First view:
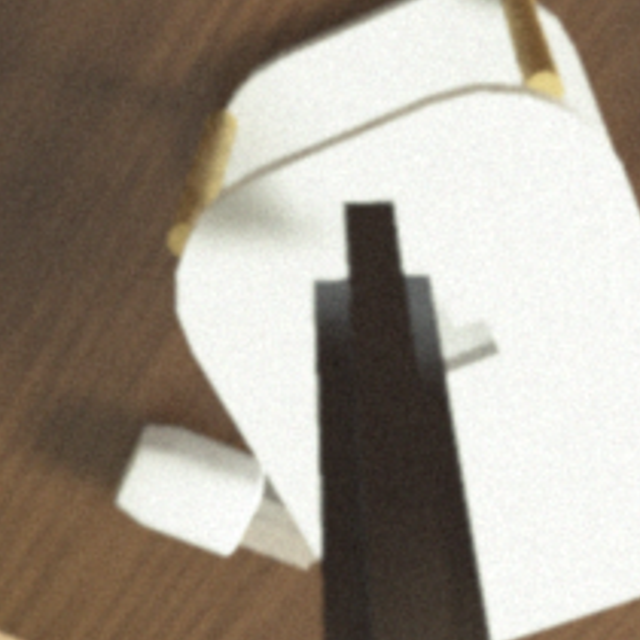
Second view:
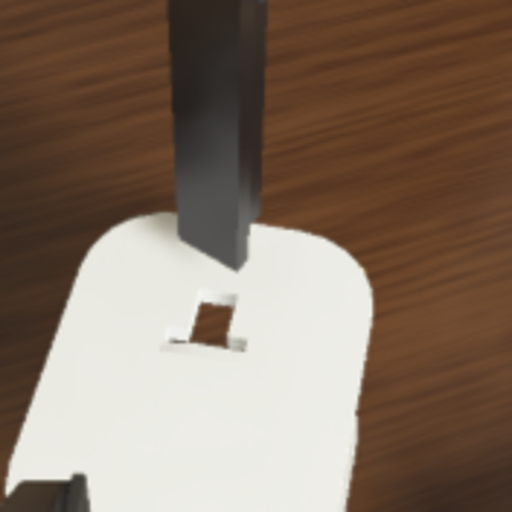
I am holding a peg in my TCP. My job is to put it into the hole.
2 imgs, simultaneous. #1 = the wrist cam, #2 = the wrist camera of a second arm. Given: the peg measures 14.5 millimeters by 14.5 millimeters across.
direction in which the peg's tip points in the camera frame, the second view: [-0.04, 0.60, 0.80]
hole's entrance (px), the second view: (210, 323)

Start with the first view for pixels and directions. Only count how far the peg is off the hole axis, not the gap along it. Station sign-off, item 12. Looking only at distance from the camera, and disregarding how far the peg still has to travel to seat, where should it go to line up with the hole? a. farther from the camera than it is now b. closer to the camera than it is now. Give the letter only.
a

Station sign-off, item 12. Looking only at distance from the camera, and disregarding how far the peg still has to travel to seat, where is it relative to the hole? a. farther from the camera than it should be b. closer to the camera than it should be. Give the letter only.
b

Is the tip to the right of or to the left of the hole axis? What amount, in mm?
left, 6.3 mm

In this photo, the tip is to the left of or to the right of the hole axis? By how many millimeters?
left, 6.3 mm
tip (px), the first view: (370, 252)
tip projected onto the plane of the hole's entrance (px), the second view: (228, 260)
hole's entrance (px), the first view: (421, 326)

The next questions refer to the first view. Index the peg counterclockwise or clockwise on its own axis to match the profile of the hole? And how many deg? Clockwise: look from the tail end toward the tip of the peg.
counterclockwise, 23°

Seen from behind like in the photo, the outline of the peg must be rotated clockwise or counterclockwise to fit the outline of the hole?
counterclockwise

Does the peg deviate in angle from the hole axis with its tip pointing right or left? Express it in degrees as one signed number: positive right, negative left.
-3

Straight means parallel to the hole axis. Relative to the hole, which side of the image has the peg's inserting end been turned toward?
Left
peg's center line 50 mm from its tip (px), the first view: (398, 527)

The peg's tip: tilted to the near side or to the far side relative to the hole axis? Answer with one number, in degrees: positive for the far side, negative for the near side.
-4

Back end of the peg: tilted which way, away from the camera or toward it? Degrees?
Away from the camera, 4°
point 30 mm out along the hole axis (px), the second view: (208, 228)
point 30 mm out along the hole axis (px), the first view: (427, 452)
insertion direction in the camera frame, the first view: [-0.02, -0.53, 0.85]
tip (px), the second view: (227, 232)
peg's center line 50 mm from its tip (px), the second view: (228, 74)
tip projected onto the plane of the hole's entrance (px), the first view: (370, 221)

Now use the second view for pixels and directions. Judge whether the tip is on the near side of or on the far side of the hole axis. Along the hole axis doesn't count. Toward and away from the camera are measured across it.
far side

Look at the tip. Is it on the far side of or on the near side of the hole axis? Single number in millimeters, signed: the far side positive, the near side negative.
16.0
